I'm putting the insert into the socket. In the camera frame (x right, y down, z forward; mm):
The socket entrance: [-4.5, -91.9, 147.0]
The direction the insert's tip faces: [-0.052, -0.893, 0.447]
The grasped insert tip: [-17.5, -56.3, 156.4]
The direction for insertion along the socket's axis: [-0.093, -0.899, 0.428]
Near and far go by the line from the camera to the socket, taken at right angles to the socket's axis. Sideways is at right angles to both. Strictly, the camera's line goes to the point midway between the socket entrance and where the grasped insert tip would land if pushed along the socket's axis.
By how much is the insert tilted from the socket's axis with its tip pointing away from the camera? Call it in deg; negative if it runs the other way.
1
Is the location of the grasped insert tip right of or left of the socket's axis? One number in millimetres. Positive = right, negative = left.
-15.9
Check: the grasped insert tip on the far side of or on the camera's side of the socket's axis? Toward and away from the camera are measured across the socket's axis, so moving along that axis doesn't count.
far side
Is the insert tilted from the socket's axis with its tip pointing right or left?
right
